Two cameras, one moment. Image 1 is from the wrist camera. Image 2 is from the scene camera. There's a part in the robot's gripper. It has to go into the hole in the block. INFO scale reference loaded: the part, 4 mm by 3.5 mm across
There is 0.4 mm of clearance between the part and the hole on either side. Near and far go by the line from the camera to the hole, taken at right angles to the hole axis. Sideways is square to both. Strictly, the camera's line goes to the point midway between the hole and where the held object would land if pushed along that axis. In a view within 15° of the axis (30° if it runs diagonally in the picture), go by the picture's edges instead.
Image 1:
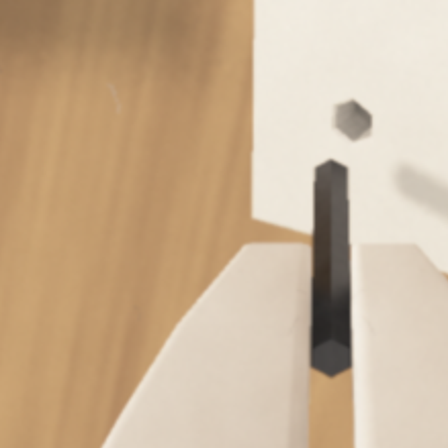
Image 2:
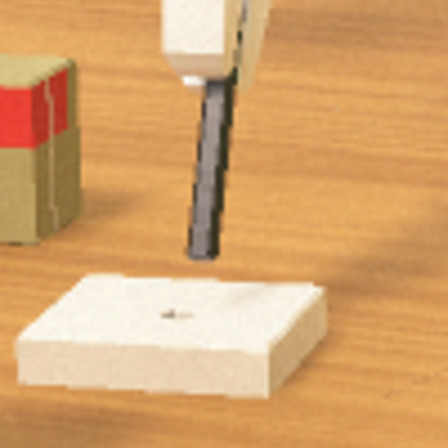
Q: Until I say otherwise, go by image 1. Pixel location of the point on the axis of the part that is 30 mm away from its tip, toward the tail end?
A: (331, 351)
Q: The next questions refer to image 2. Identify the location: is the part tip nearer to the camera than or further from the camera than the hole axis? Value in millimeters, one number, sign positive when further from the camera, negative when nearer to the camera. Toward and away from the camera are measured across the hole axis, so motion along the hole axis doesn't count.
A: 0
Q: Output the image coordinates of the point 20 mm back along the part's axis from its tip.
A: (219, 95)
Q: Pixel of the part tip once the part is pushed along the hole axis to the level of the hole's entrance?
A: (202, 312)
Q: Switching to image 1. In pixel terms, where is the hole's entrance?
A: (352, 122)
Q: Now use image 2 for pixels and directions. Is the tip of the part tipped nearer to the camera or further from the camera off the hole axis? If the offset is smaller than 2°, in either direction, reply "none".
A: Nearer
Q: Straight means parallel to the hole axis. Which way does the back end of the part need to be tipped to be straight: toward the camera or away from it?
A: The back end needs to be tipped toward the camera.
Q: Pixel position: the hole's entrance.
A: (179, 313)
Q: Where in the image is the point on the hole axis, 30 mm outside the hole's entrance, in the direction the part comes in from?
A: (172, 63)
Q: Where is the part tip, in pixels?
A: (201, 259)
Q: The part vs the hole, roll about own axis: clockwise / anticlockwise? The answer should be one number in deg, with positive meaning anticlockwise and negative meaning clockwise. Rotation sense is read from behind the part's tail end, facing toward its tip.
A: 1.1
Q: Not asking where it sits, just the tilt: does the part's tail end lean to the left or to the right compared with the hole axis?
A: Right
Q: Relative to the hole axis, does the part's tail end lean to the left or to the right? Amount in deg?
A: Right, 7.4°
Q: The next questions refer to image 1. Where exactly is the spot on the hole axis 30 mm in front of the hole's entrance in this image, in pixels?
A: (196, 256)
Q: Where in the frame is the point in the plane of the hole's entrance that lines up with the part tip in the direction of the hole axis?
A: (360, 148)
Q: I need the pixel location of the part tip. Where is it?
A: (331, 175)
